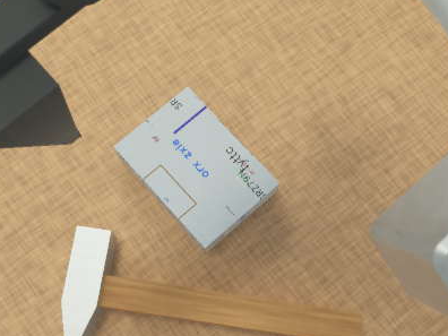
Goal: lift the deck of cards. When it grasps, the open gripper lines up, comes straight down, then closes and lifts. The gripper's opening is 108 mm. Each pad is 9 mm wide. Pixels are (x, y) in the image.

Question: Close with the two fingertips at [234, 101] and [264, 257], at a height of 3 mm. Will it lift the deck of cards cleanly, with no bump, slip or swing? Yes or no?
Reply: No
